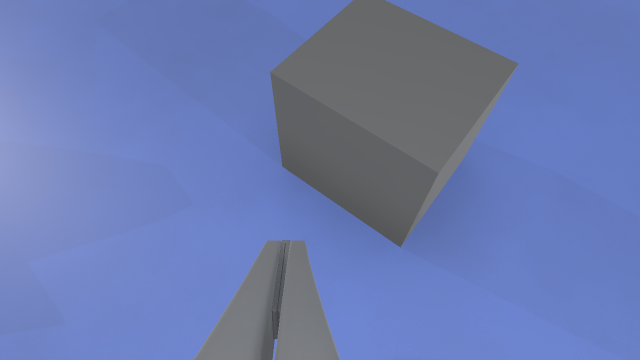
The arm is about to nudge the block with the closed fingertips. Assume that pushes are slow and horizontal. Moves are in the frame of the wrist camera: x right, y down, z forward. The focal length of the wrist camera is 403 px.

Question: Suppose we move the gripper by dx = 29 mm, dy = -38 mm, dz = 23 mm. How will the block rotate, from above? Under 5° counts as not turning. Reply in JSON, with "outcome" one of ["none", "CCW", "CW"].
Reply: {"outcome": "none"}

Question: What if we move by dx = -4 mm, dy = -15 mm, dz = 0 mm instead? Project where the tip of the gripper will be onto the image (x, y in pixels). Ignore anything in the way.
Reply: (275, 208)
